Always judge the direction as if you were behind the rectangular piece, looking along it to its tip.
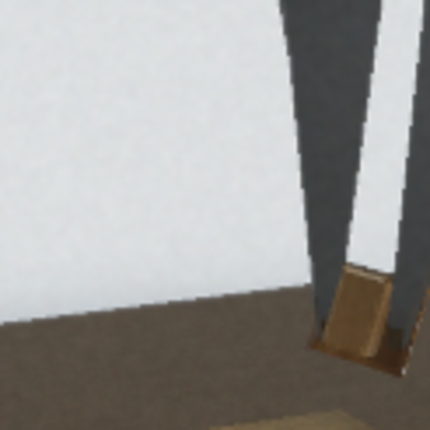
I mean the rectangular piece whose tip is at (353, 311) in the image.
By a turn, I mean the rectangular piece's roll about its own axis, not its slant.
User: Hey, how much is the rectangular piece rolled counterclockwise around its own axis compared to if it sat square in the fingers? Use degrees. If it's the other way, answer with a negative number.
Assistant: +11
